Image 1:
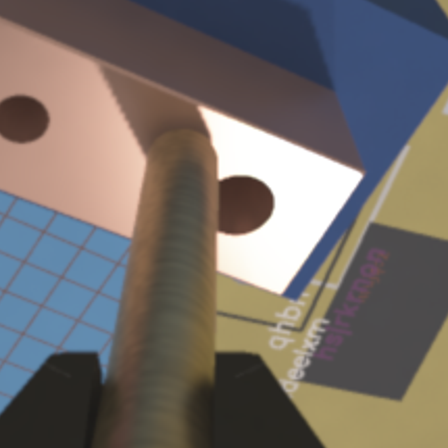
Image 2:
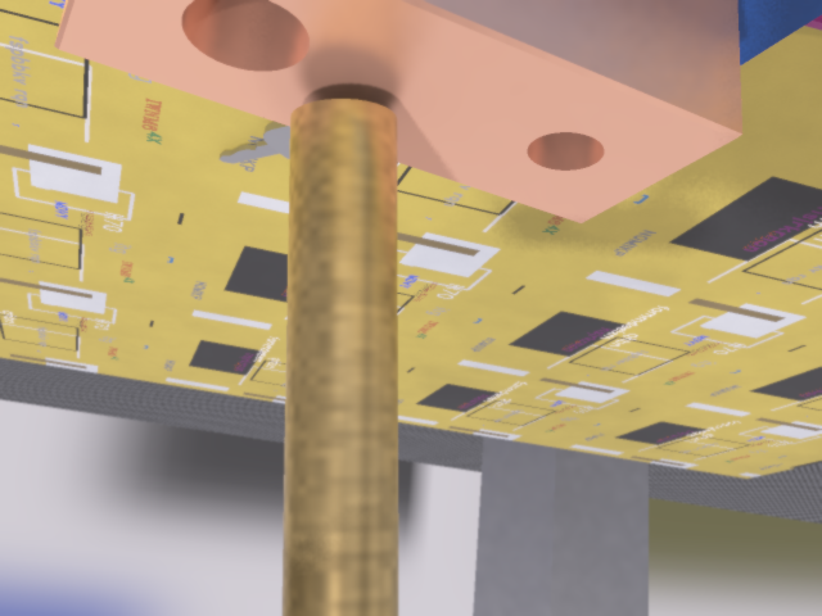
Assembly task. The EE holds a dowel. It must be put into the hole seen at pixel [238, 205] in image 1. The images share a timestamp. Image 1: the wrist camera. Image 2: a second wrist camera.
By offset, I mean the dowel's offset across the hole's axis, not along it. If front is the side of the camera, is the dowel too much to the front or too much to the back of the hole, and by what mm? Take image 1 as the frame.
Too much to the front, 10 mm.

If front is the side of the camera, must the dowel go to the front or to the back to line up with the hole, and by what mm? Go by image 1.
To the back, 10 mm.

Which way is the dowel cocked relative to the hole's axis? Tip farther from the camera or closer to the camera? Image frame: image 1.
farther

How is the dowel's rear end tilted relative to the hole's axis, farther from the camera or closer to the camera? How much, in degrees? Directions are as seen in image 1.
closer, 11°

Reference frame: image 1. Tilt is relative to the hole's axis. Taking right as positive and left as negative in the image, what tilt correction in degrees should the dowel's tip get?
-4°
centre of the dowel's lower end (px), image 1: [182, 162]
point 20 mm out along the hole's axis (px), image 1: [254, 299]
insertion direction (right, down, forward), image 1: [-0.09, -0.41, 0.91]
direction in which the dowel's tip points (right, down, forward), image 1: [0.00, -0.24, 0.97]
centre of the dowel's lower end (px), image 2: [343, 119]
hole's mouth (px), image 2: [246, 34]
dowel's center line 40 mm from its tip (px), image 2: [341, 546]
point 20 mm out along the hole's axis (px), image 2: [210, 241]
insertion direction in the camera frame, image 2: [0.09, -0.94, 0.34]
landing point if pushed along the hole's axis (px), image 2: [346, 99]
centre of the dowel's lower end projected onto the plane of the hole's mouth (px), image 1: [182, 154]
